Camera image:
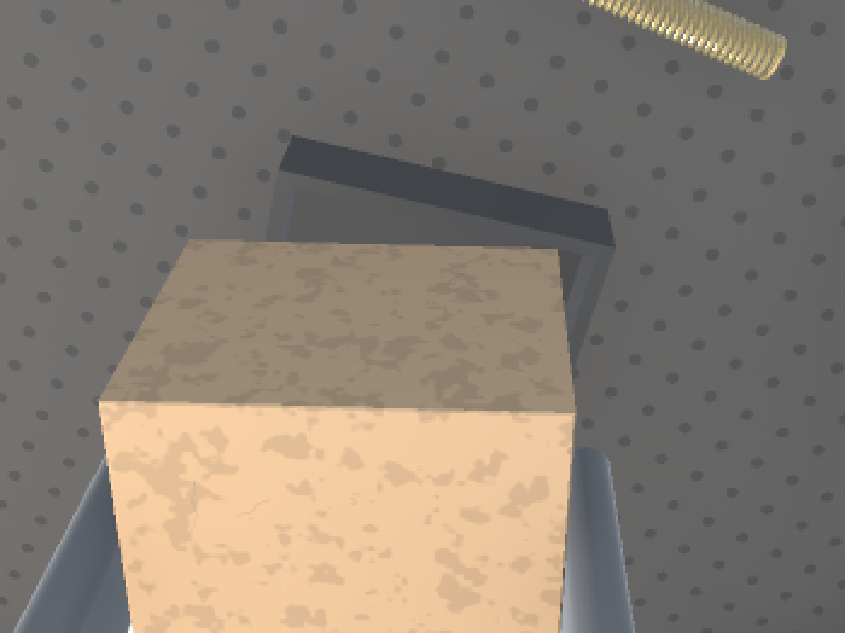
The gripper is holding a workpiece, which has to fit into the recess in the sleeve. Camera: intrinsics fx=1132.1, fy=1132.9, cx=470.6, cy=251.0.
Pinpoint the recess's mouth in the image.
[411, 352]
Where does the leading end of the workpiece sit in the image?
[376, 398]
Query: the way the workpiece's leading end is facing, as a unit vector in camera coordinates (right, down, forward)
[0.02, -0.44, 0.90]
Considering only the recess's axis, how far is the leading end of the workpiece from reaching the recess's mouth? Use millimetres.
29.8 mm
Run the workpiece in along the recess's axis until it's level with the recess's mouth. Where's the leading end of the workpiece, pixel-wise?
[392, 300]
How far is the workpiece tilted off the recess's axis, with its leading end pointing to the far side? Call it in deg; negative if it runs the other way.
1
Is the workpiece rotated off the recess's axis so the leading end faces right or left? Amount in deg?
0 degrees
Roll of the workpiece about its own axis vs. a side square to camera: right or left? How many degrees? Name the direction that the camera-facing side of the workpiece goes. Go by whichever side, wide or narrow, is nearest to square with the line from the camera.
Left, 9 degrees
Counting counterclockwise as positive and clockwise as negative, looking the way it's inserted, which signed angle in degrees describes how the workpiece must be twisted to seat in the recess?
-13°
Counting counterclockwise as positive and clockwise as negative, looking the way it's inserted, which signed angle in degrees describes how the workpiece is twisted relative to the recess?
13°
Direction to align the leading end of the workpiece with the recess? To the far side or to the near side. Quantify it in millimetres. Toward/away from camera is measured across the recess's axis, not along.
Far side, 10.0 mm
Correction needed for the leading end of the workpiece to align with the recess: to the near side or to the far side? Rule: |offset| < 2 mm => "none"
Far side
